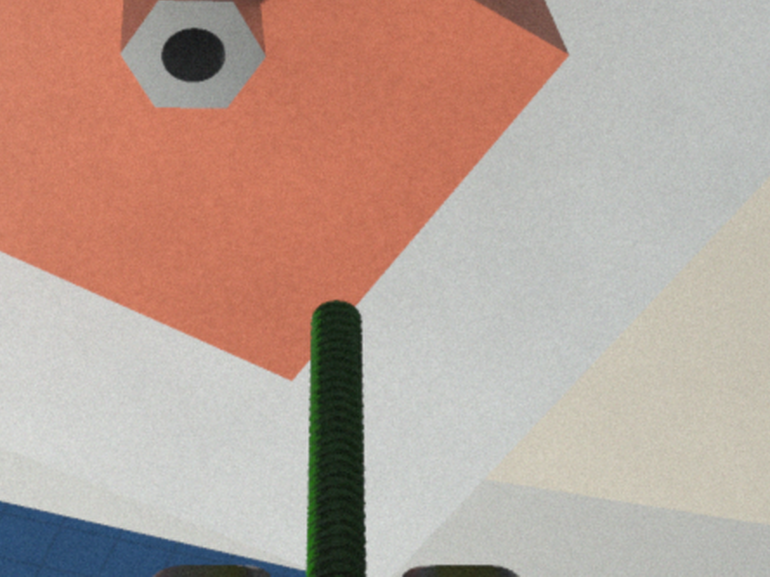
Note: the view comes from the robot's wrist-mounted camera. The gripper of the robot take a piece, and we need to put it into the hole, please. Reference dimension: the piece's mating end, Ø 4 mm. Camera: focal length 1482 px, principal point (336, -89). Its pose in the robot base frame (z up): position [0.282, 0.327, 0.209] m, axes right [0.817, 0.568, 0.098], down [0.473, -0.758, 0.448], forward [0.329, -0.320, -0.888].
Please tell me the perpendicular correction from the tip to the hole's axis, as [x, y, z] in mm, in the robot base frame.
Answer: [-16.9, 6.5, 0.0]
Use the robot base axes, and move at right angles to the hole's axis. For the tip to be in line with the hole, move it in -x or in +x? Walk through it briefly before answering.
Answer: Move right ≈ -9.4 mm, along [0.79, 0.61, 0.00]
Move away from the camera ≈ -15.5 mm, along [0.61, -0.79, 0.00]
x: -9.4 × 0.79 + -15.5 × 0.61 = -16.9 mm
Answer: -x
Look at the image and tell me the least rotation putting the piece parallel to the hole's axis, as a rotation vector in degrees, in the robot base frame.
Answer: [-3, 5, 0]
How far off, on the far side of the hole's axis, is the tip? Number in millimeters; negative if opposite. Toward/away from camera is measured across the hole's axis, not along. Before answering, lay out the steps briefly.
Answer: Tip at (336, 317), hole at (193, 55)
Gap along the axis ≈ 15.2 mm
Pushed straight in, it lands at (319, 196)
Its miss has a component of 152.4 px away from the camera
Scale that way ≈ 9.83 px/mm
Offset = 152.4 / 9.83 = 15.5 mm
Answer: 15.5
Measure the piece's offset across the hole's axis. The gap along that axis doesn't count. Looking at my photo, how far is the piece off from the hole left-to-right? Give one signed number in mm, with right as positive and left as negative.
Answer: +9.4 mm
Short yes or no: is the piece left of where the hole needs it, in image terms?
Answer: No
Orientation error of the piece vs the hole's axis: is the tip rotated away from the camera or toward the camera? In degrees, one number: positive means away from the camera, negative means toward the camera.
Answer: 0
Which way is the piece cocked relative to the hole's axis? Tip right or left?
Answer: right
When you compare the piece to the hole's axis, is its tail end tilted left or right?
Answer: left
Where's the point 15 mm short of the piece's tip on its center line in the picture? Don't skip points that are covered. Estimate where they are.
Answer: (336, 470)
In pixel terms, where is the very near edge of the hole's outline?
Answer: (190, 28)
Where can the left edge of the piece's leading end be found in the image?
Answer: (311, 318)
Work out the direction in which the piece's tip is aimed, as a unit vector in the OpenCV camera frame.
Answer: [0.00, -0.45, 0.89]
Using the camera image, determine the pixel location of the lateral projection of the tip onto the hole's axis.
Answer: (196, 167)
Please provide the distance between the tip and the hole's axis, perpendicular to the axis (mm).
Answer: 18.1
